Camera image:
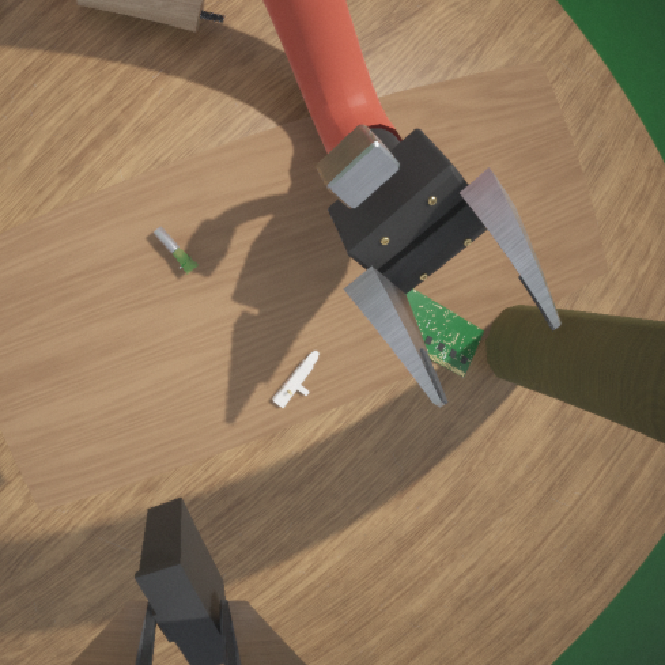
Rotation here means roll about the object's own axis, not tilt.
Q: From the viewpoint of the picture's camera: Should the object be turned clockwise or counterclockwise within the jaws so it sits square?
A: Clockwise
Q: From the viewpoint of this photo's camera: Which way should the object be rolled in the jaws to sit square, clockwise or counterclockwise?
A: Clockwise
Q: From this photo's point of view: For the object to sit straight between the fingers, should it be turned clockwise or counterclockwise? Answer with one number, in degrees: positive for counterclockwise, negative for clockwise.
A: -22.7
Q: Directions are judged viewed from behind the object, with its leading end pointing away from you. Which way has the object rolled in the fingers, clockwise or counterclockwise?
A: Counterclockwise
